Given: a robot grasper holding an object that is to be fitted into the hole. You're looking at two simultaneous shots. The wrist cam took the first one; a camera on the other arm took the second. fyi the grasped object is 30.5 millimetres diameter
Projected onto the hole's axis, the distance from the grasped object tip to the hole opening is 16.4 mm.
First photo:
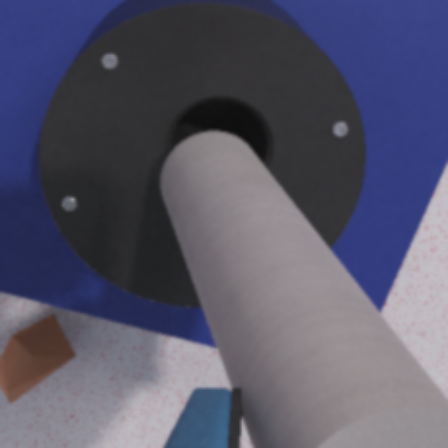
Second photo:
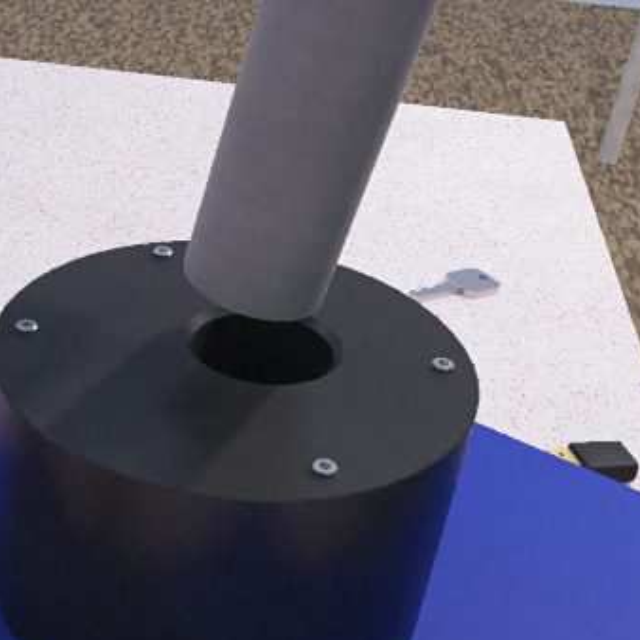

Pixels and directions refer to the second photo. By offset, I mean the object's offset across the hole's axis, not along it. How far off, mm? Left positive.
4.2 mm
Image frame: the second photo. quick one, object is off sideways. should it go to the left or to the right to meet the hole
to the right
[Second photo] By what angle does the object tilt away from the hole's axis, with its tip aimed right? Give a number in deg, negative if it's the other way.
-10
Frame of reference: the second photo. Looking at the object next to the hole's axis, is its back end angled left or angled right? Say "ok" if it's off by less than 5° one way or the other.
Right
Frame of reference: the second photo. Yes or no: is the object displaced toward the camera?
Yes
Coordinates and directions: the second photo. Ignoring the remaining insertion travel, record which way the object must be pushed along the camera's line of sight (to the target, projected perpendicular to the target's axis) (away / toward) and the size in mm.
Away, 3.0 mm
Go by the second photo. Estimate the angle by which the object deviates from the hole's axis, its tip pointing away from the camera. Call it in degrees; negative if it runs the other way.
1
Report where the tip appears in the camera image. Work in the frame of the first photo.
(210, 179)
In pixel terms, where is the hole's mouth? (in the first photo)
(219, 148)
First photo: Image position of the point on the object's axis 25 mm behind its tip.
(230, 215)
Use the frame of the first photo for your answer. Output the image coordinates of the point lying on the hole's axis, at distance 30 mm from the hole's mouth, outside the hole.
(225, 186)
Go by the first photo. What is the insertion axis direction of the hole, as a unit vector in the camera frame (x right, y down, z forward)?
[0.00, -0.29, 0.96]
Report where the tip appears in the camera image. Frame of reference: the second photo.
(252, 279)
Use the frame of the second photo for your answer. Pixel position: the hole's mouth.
(263, 341)
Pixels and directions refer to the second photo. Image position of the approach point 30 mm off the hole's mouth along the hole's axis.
(282, 217)
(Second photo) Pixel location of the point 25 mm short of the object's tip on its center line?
(289, 173)
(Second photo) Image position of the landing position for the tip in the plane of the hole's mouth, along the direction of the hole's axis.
(243, 345)
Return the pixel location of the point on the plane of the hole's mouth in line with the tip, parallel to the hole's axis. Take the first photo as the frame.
(208, 159)
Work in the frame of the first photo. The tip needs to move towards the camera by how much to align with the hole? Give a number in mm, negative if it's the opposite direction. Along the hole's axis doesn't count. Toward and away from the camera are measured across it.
3.3
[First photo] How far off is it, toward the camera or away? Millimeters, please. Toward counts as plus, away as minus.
-3.3 mm
